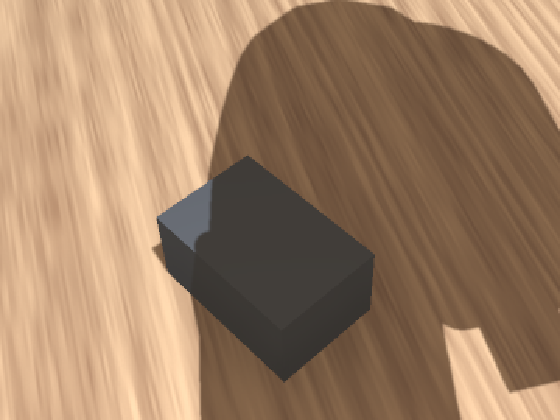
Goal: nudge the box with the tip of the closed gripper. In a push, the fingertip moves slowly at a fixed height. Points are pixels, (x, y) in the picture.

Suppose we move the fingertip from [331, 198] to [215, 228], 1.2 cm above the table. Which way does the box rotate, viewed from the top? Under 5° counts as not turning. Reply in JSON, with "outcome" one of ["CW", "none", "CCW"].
{"outcome": "CCW"}
